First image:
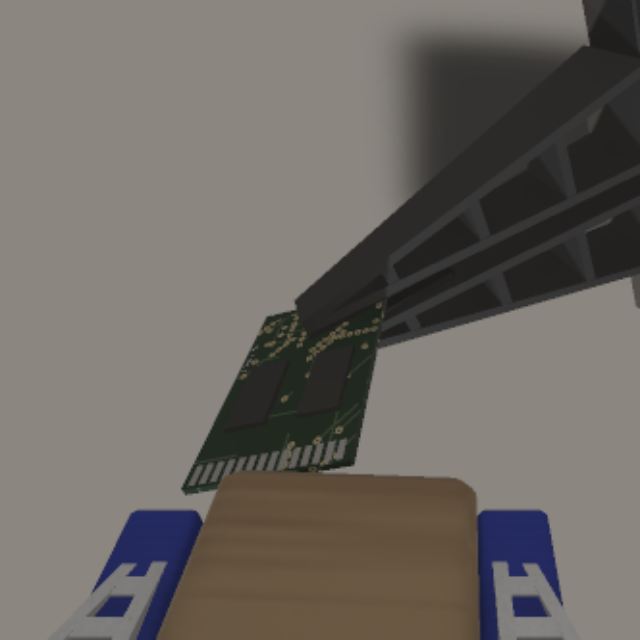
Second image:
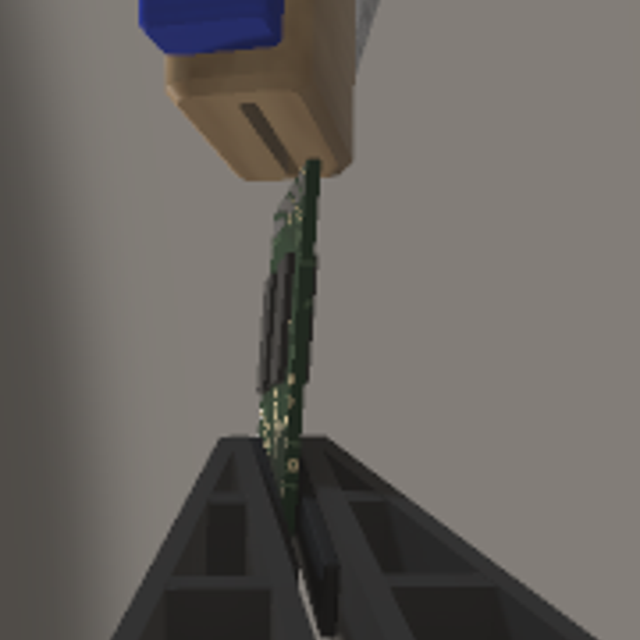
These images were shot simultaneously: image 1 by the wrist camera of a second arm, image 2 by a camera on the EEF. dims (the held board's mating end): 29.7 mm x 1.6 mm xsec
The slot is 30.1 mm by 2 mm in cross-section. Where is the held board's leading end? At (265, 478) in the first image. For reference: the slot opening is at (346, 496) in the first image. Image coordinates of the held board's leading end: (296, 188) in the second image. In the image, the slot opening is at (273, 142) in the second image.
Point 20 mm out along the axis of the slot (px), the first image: (366, 389)
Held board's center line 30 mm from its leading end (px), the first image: (313, 343)
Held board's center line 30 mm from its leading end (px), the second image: (277, 431)
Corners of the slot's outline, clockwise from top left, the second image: (236, 104), (255, 102), (303, 174), (287, 175)
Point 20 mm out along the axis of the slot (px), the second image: (269, 318)
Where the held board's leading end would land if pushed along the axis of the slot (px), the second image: (296, 171)
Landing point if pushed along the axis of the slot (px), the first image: (260, 491)
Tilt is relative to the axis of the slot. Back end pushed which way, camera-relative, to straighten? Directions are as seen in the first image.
Toward the camera.
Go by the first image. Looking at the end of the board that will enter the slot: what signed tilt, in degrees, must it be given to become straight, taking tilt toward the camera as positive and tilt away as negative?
-3°
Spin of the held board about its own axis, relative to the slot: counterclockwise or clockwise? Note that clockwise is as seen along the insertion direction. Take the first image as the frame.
Clockwise
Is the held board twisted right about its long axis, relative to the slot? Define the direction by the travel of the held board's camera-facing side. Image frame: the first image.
No
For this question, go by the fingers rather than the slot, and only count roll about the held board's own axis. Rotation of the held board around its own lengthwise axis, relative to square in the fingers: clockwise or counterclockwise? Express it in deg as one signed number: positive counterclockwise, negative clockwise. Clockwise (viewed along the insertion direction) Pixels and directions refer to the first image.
0
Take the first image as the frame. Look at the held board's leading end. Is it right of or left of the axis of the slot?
Left
